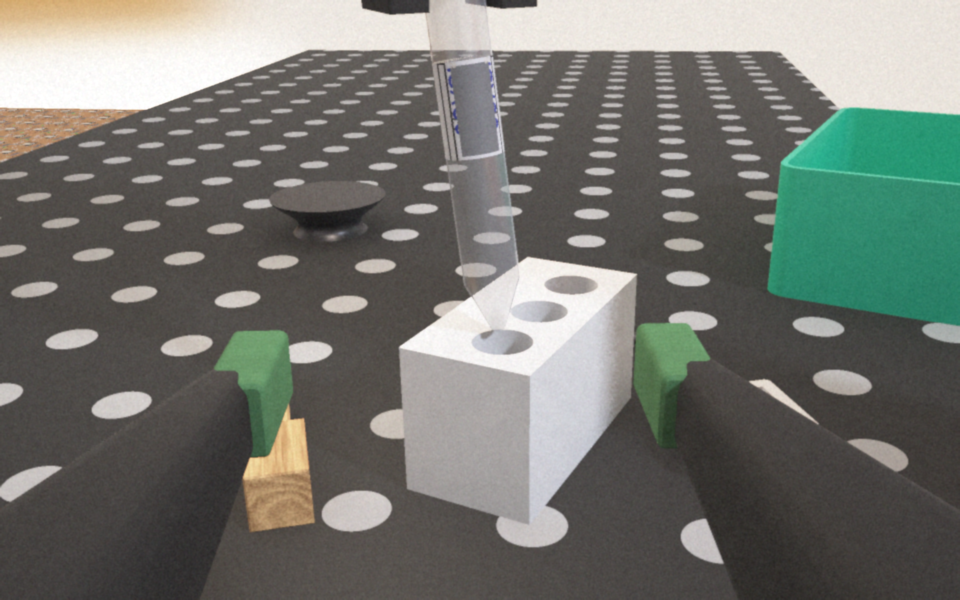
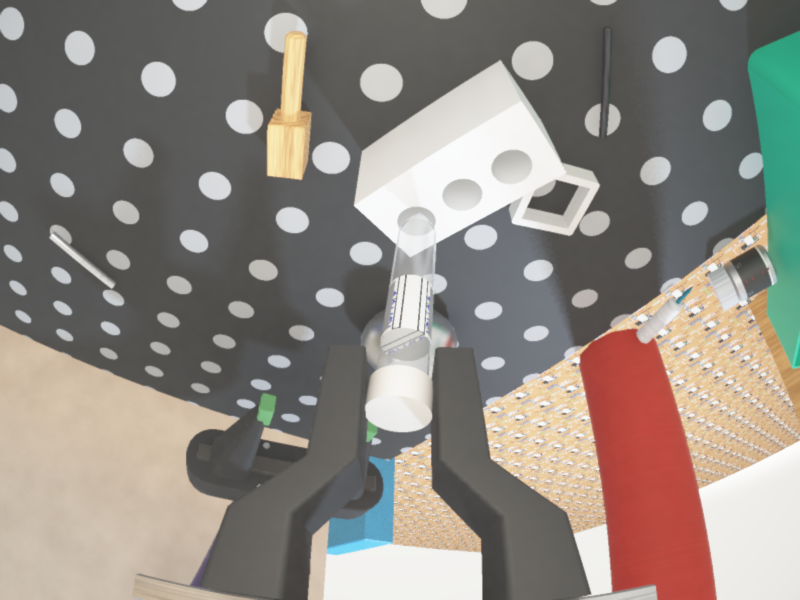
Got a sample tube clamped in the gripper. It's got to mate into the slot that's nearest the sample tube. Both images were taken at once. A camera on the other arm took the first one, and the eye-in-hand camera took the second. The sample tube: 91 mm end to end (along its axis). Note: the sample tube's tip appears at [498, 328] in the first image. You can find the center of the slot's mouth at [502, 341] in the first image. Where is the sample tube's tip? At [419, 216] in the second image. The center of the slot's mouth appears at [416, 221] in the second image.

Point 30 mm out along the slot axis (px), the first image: [501, 228]
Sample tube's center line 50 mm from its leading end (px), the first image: [472, 133]
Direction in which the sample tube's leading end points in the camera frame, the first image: [0.13, 0.94, 0.31]
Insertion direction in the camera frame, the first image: [0.02, 0.93, 0.38]
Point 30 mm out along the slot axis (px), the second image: [417, 275]
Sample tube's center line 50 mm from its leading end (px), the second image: [410, 302]
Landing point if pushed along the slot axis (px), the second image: [419, 213]
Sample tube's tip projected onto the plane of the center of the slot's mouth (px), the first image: [498, 334]
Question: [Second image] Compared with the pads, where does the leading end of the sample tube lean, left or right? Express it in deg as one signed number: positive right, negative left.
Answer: 4
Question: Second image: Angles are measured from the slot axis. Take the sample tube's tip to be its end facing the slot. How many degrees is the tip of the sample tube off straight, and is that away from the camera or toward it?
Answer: 7°, away from the camera
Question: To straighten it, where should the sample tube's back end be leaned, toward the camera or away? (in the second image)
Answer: It should be leaned away from the camera.
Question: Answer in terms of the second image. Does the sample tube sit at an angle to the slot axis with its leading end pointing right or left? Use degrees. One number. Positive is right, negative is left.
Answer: 4
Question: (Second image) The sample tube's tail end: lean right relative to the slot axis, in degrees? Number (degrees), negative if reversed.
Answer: -4
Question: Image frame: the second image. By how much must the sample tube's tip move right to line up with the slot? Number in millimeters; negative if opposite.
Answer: -1.1
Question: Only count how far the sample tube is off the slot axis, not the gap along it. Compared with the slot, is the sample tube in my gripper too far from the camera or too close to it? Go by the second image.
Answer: It's too close to the camera.
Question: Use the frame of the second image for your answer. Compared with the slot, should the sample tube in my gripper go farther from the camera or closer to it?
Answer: It should go farther from the camera.
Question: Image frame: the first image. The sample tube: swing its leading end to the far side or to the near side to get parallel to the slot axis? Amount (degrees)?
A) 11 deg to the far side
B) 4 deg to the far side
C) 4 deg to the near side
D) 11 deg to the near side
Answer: B
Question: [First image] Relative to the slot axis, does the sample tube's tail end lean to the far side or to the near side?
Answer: Far side
